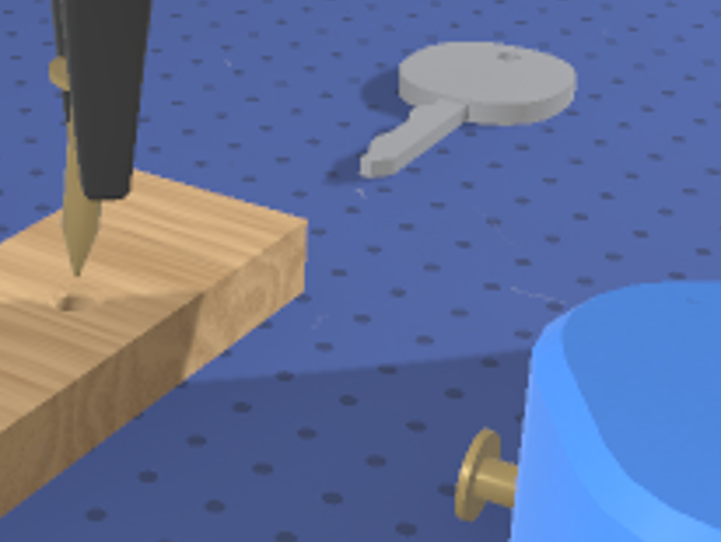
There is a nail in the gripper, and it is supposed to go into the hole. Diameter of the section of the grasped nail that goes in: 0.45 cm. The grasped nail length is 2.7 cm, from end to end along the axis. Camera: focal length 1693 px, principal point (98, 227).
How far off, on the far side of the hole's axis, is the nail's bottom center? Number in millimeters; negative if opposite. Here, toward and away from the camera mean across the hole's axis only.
1
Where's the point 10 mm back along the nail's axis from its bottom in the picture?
(82, 201)
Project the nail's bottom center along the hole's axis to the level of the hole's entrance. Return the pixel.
(77, 294)
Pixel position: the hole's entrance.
(76, 297)
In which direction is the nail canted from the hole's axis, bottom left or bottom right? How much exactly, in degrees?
5 deg left
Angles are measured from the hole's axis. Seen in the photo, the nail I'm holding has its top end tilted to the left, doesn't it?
No
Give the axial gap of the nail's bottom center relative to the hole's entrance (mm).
2
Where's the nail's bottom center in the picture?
(76, 275)
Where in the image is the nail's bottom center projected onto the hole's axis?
(76, 279)
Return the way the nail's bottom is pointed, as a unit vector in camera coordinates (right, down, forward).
[-0.07, 0.87, 0.48]
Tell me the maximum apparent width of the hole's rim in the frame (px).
43
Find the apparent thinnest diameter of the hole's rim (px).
20
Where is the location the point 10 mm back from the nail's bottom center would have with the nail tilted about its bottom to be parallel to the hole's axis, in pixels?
(75, 199)
